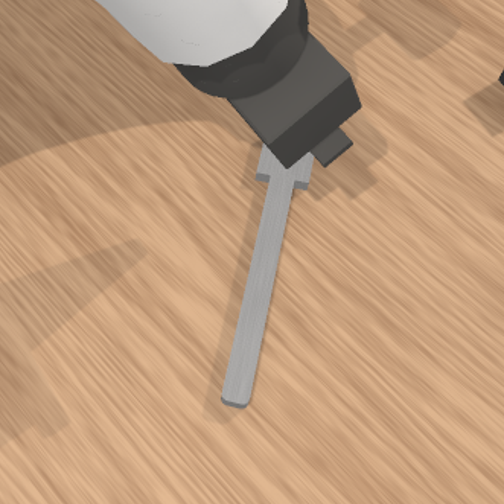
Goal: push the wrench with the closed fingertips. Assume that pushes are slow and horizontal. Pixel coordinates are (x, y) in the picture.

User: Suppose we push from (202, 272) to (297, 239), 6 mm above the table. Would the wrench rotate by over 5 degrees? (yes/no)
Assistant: yes
